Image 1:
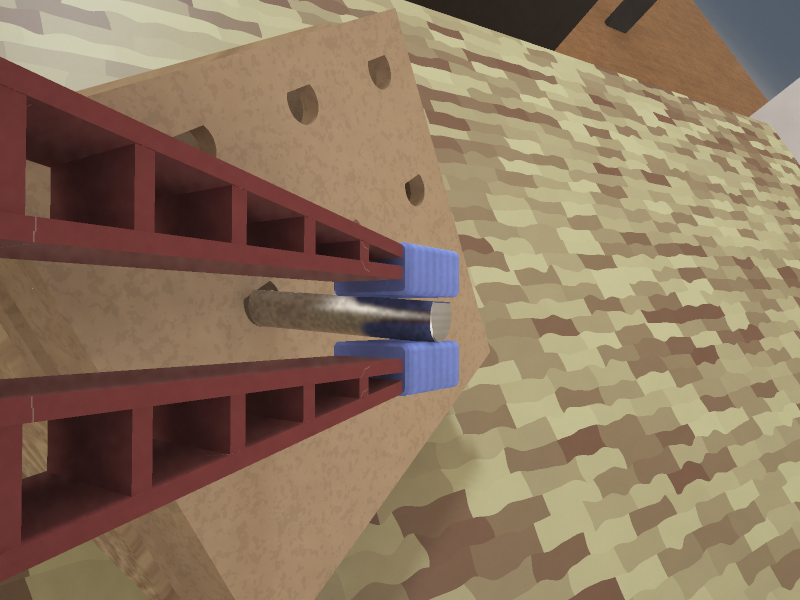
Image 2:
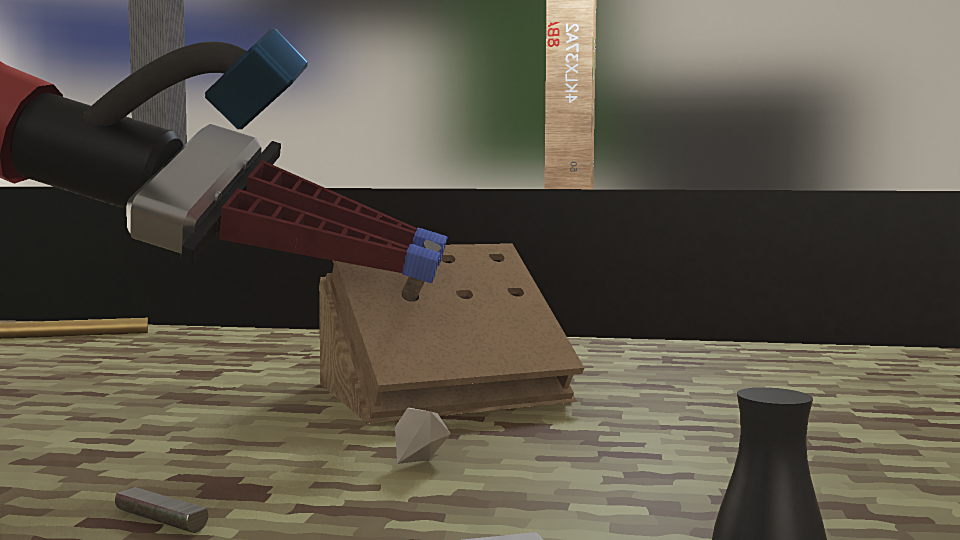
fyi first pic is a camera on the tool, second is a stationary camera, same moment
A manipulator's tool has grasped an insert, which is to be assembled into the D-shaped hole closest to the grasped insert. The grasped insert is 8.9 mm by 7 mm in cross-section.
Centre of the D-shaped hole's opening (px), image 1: (262,302)
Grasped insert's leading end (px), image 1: (263,303)
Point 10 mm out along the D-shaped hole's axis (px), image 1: (300,301)
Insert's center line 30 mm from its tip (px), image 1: (403,314)
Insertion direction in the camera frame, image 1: [-0.82, 0.01, 0.57]
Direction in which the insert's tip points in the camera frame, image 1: [-0.90, -0.06, 0.44]
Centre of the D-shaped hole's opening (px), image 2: (410,295)
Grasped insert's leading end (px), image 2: (409,294)
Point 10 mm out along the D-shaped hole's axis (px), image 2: (414,281)
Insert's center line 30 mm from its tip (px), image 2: (427,255)
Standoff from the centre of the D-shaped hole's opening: 0.9 mm
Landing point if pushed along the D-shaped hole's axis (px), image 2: (409,295)
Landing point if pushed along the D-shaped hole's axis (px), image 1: (260,303)

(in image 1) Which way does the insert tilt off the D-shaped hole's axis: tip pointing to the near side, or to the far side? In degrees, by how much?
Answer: Near side, 9°

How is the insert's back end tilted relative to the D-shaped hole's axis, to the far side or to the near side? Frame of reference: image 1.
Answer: Far side

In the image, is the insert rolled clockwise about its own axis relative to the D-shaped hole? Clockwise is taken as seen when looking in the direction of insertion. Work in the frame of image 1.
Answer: Yes

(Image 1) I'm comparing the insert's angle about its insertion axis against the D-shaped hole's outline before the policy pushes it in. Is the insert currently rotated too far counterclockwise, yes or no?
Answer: No.

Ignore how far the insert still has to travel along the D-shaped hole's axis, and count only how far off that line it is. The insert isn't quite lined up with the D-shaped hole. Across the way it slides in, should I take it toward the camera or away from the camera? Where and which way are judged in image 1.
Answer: away

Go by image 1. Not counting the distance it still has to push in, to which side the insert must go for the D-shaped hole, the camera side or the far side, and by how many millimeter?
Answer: To the far side, 0.7 mm.

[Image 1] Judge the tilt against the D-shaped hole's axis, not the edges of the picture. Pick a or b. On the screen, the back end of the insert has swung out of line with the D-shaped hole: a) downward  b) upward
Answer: a

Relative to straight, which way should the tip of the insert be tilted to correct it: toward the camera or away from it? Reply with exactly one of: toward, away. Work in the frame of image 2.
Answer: toward

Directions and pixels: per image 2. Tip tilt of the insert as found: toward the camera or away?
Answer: As found, the tip is tilted 5° away from the camera.
